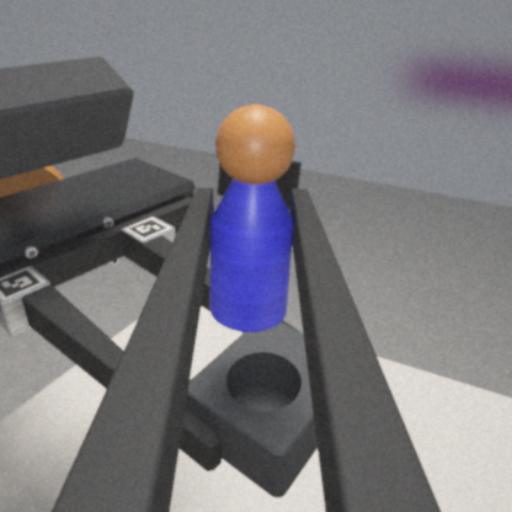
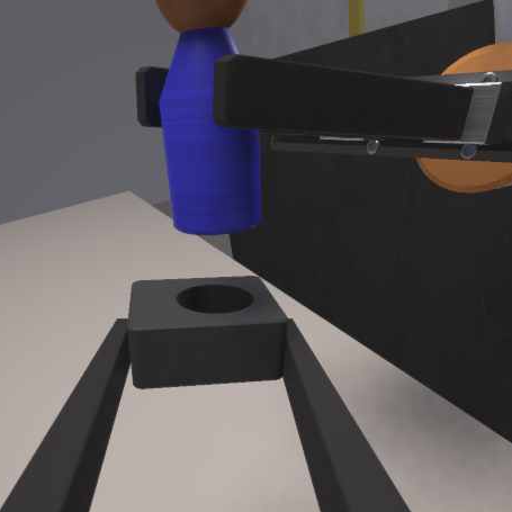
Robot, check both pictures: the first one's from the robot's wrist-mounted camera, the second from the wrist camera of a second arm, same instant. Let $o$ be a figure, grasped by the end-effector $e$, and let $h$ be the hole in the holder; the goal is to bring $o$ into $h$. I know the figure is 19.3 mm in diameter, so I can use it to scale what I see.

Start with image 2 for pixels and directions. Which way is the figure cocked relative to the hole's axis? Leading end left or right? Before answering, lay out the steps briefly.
Leading end at (217, 223)
30 mm back along its center line: (206, 63)
If it were straight, that would be at (218, 63)
The difference has a component of 12.0 px left
At about 5.3 px/mm, that's 12.0 / 5.3 = 2.3 mm
Its rear end leans asin(2.3 / 30) = 4° that way, so its leading end points right
Answer: right
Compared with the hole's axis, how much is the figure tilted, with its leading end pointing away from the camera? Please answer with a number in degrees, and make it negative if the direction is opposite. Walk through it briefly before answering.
Leading end at (217, 223)
30 mm back along its center line: (206, 63)
If it were straight, that would be at (218, 63)
The difference has a component of 0.7 px toward the camera
At about 0.64 px/mm, that's 0.7 / 0.64 = 1.1 mm
Its rear end leans asin(1.1 / 30) = 2° that way, so its leading end points away from the camera
Answer: 2
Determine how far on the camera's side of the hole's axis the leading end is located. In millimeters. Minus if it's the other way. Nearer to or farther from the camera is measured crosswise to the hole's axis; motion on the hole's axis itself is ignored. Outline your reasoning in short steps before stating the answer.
Image 2: leading end at (217, 223), hole at (214, 297)
Image 1: leading end at (248, 309), hole at (263, 379)
Let g be the gap along the axis, d the offset away from image 2's camera, and s the offset to the right in image 2
s ≈ 0.4 mm
In image 2 it looks 16.5 mm out along the axis: 0.93 g + 0.37 d = 16.5
In image 1 it looks 16.3 mm out along the axis: 0.68 g - 0.5 d - 0.54 s = 16.3
Solving: g = 20.0 mm, d = -5.8 mm
Answer: 5.8
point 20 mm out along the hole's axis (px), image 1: (265, 320)
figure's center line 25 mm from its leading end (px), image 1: (252, 218)
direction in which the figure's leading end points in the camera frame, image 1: [-0.04, 0.93, 0.37]
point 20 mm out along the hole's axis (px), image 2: (215, 218)
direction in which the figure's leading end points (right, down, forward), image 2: [0.08, 0.87, 0.49]
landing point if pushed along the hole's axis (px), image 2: (216, 306)
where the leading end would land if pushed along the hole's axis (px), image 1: (247, 368)
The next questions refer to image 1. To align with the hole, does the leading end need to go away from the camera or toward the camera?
toward
